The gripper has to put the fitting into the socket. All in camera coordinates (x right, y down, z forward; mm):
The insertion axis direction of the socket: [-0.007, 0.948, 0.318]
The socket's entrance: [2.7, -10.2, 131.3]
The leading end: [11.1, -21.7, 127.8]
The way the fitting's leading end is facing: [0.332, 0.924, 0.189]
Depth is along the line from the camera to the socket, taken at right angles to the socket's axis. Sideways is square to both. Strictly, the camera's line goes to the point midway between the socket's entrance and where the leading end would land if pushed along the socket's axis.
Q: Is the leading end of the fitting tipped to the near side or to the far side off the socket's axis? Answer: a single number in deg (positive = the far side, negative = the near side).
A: -6
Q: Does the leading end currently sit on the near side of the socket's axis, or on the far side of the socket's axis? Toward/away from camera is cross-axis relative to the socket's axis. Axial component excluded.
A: far side
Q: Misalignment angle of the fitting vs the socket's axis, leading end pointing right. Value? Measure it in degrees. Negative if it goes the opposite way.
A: 20
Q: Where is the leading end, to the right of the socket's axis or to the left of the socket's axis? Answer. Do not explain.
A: right
